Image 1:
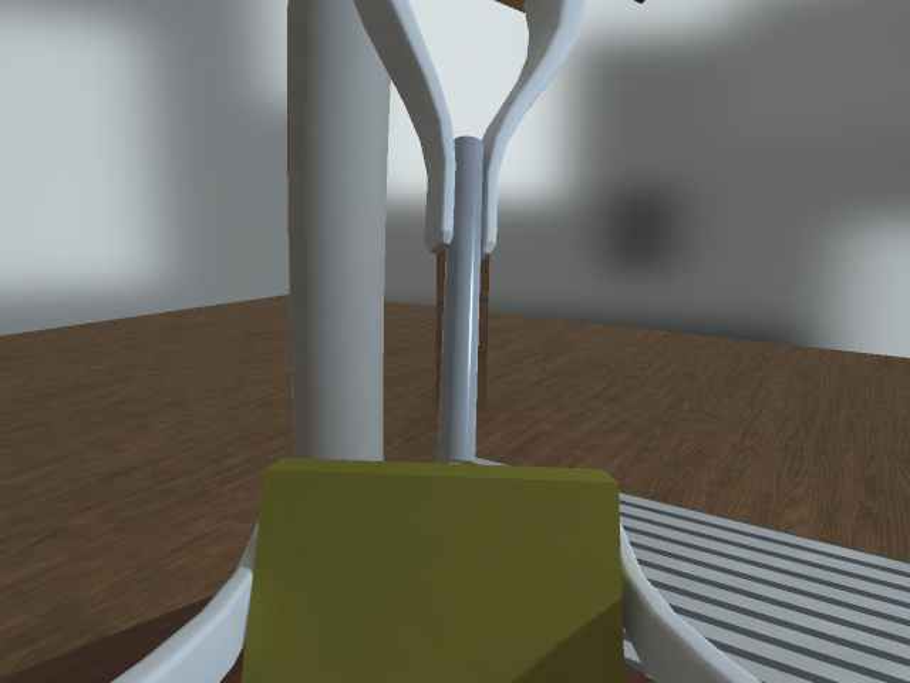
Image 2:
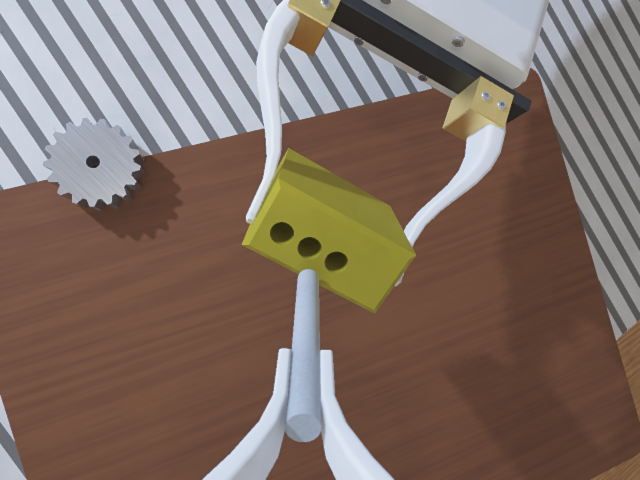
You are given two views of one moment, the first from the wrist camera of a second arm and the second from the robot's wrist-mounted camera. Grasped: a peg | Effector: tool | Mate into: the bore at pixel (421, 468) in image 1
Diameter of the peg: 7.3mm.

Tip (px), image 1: (456, 461)
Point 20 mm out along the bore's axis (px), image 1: (427, 359)
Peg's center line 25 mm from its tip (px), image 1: (460, 336)
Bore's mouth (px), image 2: (336, 262)
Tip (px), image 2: (308, 278)
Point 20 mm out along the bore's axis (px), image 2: (339, 289)
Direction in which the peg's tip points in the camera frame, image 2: [0.00, -0.35, 0.94]
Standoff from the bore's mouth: 2 mm
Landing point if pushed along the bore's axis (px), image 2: (308, 276)
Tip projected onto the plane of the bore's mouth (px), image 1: (455, 473)
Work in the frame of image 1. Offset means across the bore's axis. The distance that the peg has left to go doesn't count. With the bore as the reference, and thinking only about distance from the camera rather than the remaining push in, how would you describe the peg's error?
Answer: Further from the camera than the target
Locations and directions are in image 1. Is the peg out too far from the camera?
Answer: Yes
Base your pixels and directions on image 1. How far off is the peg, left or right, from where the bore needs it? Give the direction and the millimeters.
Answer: 6 mm right
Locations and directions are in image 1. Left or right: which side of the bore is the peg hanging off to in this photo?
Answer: right
